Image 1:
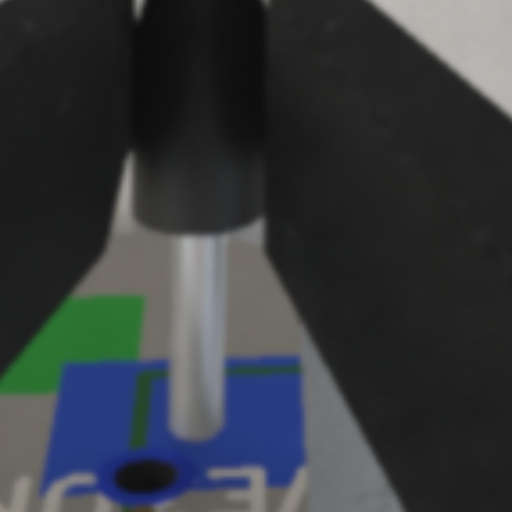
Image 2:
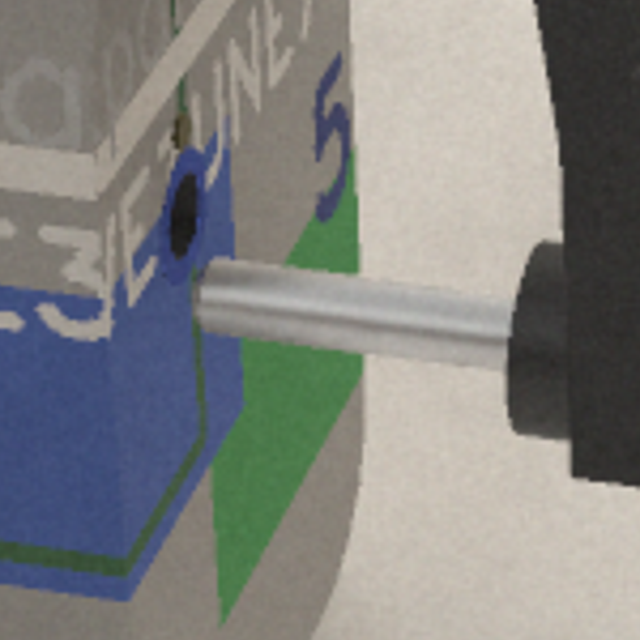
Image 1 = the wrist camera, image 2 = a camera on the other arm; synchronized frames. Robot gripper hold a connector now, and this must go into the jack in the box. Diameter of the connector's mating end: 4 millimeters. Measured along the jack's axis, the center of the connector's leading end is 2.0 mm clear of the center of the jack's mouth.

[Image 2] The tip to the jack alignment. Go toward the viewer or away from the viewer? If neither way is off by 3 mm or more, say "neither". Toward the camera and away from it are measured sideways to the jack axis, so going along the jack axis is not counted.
neither

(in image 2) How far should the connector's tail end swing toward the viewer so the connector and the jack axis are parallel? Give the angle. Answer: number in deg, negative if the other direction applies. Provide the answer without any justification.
0.0

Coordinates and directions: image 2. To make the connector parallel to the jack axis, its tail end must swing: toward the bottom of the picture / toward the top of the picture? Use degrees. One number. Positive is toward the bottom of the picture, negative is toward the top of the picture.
0.0

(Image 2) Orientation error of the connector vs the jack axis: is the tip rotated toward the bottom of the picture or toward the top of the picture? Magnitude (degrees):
0.0°

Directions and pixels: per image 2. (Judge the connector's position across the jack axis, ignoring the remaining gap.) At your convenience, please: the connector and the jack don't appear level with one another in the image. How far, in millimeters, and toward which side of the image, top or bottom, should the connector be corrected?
Toward the top, 3.9 mm

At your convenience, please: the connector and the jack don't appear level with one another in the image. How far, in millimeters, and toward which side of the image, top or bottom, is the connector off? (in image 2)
Toward the bottom, 3.9 mm
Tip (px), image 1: (196, 431)
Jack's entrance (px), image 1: (145, 476)
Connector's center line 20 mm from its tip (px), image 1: (200, 180)
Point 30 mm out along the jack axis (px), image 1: (151, 90)
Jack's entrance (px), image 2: (183, 216)
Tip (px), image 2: (200, 293)
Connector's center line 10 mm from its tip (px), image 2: (384, 317)
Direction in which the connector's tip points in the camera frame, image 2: [-0.98, -0.13, 0.15]
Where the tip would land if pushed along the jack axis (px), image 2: (163, 288)
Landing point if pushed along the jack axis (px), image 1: (195, 457)
